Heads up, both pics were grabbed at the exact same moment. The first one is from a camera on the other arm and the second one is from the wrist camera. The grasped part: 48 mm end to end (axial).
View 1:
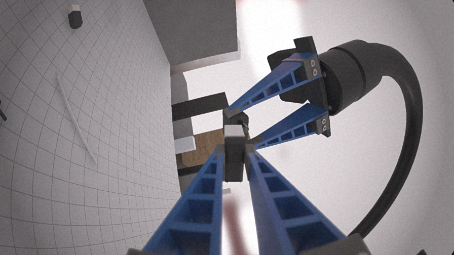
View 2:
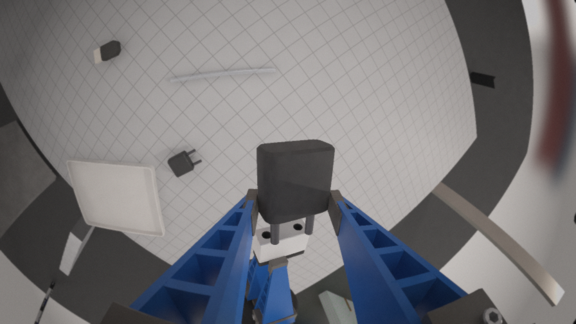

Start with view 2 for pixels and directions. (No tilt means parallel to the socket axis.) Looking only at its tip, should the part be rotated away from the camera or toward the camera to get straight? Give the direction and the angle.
Away from the camera, 9.4°
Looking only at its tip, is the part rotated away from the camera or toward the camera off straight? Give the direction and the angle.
Toward the camera, 9.4°
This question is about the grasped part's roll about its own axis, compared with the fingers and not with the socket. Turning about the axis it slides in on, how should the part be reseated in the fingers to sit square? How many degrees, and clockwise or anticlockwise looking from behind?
24.1 degrees clockwise
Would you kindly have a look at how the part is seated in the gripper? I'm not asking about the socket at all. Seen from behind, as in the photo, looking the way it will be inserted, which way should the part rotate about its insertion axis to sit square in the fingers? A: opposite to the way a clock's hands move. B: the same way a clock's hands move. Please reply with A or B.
B
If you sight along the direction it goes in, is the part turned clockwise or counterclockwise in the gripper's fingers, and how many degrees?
Counterclockwise, 24.1 degrees
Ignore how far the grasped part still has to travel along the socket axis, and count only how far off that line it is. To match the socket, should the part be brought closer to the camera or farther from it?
Farther
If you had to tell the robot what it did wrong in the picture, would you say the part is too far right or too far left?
I'd say it's too far right.
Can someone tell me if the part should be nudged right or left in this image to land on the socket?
It should be nudged left.
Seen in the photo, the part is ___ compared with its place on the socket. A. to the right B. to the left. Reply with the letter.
A
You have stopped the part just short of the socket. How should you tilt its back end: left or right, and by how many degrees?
Right, 6.6°
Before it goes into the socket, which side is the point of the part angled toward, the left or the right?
It's angled toward the right.
